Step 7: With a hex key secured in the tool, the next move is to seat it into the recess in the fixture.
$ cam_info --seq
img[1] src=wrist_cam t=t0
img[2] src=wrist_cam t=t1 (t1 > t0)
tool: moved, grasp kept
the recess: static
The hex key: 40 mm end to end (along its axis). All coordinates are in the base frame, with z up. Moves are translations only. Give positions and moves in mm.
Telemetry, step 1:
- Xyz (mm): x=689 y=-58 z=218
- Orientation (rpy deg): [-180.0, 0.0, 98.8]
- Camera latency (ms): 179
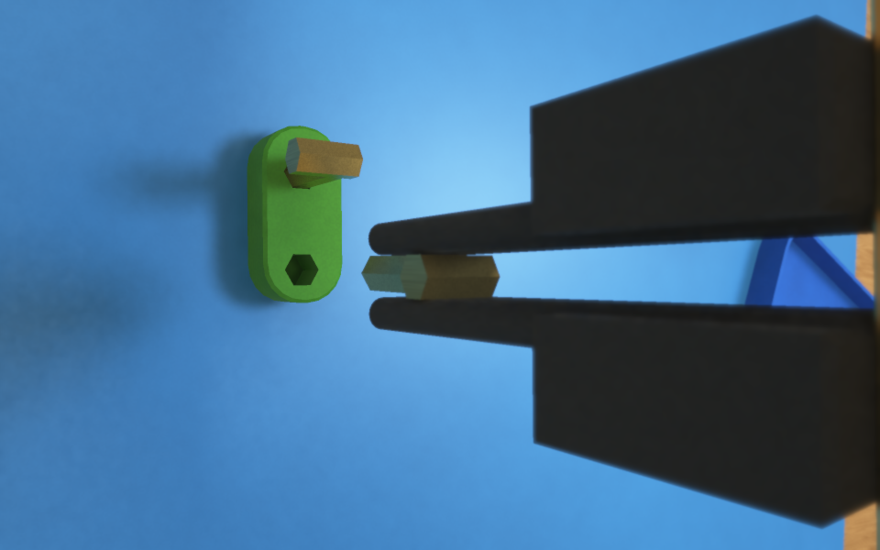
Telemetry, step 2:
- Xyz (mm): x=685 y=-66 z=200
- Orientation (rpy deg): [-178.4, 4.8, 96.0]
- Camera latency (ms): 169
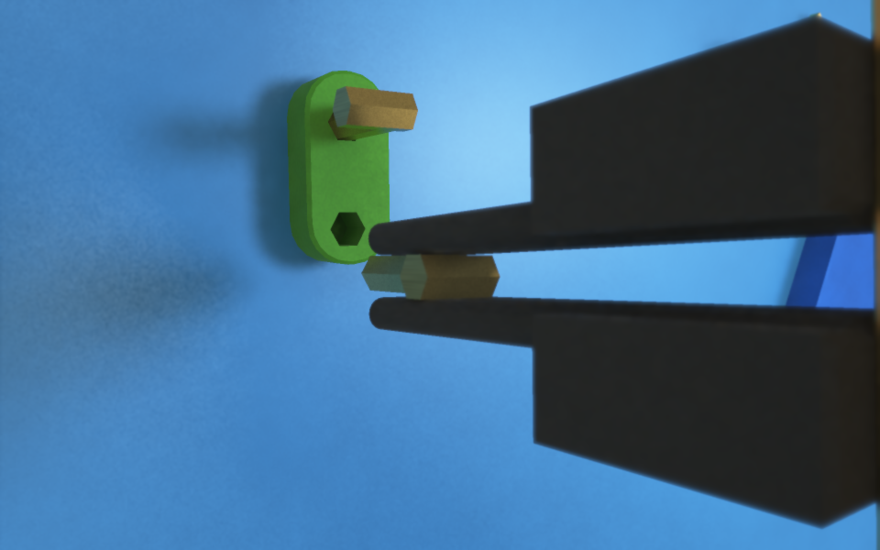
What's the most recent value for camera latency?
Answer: 169 ms

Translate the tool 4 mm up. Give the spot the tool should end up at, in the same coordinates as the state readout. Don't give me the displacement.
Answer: x=685 y=-66 z=204

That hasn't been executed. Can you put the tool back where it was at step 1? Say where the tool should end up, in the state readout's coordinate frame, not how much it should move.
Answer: x=689 y=-58 z=218
